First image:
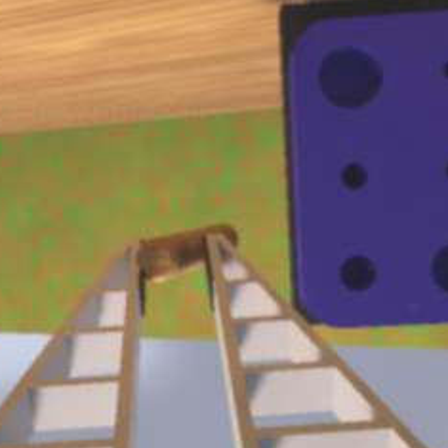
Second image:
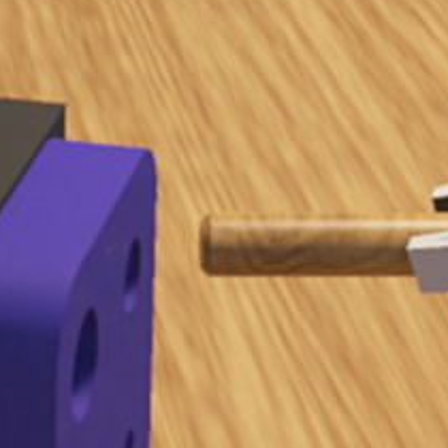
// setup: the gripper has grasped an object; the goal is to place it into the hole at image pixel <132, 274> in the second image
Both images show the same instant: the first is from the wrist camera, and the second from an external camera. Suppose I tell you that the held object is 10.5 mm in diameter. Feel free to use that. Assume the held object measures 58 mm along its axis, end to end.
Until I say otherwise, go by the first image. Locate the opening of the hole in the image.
(358, 273)

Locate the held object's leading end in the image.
(223, 239)

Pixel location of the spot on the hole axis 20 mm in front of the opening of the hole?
(371, 282)

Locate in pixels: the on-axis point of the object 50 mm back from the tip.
(167, 256)

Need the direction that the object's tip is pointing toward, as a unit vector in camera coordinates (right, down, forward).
[0.32, -0.10, 0.94]

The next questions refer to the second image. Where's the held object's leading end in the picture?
(200, 244)

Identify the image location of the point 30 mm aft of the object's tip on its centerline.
(384, 244)

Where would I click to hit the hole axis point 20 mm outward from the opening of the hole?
(266, 289)

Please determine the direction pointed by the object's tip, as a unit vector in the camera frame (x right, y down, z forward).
[-1.00, 0.00, 0.00]

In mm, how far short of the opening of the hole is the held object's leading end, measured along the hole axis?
2.6 mm

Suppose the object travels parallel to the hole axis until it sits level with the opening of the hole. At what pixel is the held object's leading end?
(185, 243)

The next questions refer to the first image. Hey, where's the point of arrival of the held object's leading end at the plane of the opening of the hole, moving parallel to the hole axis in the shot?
(223, 239)

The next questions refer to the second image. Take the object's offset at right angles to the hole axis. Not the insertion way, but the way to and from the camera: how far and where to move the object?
42.8 mm closer to the camera

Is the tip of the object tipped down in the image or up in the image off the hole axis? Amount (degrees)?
Down, 6.3°

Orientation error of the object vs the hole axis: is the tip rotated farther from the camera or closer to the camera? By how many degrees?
Closer, 14.6°

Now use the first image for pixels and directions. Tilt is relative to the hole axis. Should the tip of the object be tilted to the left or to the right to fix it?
The tip should be tilted to the left.

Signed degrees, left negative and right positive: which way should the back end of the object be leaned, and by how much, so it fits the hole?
+15.8°

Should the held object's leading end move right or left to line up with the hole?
Right

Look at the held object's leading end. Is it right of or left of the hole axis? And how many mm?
Left, 41.8 mm
